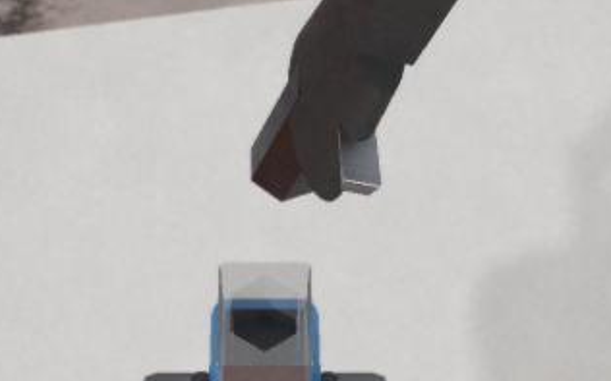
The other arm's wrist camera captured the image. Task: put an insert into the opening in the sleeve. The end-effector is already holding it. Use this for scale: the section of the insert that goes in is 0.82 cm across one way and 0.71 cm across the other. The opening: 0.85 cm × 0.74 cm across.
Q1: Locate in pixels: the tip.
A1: (280, 172)
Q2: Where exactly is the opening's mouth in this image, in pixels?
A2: (264, 312)
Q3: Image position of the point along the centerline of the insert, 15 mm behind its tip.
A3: (332, 86)
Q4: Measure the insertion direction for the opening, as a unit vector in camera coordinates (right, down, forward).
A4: [0.00, 0.61, 0.79]
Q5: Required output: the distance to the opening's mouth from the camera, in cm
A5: 11.6 cm
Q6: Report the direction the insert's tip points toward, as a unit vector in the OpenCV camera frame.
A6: [-0.33, 0.68, 0.65]
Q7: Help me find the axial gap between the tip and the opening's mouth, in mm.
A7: 8.5
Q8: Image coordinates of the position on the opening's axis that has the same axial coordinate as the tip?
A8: (264, 281)
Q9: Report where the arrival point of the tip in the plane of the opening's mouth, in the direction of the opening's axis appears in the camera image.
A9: (279, 207)
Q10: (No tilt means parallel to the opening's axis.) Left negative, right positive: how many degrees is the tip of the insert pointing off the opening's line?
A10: -19°
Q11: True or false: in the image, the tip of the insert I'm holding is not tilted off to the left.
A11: False
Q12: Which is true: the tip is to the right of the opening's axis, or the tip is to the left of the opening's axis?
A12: right
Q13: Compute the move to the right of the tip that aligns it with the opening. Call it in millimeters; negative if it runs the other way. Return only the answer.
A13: -1.5
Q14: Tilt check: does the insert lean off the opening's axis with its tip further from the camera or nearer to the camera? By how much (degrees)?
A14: 9 degrees nearer
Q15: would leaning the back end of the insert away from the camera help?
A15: no
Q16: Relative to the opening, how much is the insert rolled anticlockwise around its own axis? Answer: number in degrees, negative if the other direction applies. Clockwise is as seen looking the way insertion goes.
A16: -1
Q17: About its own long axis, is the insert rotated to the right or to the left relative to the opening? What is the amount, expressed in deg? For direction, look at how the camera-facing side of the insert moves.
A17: 1 degree left
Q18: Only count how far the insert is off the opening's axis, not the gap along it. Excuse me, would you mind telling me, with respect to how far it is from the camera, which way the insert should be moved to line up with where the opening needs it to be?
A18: Nearer the camera
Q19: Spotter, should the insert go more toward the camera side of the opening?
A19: Yes
